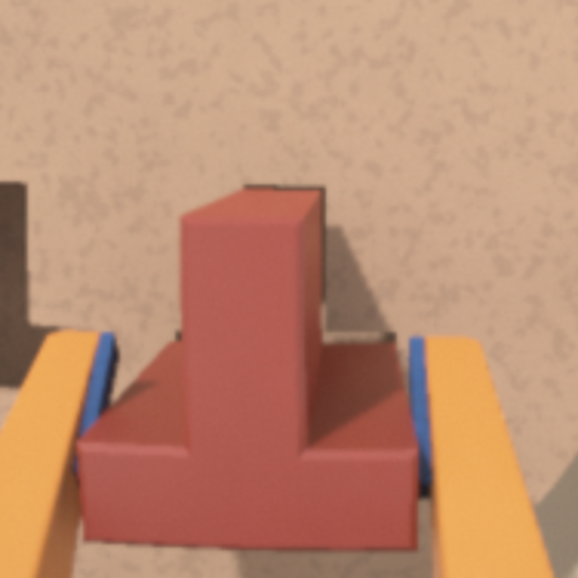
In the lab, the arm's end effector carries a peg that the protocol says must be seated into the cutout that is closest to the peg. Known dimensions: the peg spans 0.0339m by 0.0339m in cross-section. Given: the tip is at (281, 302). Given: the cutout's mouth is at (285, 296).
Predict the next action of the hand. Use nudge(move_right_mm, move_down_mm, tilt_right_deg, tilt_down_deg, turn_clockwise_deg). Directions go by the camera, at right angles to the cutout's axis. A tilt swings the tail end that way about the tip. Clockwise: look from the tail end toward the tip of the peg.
nudge(0.1, 0.0, 0, 0, 0)
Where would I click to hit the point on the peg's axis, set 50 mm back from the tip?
(247, 381)
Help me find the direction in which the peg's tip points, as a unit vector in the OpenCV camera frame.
[-0.03, 0.03, 1.00]
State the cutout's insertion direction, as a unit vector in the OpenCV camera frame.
[-0.02, 0.03, 1.00]
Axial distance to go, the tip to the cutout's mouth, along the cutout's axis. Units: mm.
Unclear from nearly end-on: about 2 to 19 mm. A side view would settle it.
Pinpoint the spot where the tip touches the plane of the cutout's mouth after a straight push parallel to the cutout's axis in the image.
(284, 296)
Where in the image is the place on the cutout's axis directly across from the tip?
(282, 302)
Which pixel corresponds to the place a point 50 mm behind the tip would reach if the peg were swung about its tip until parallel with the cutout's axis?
(246, 381)
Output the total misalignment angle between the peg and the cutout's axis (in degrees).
0°
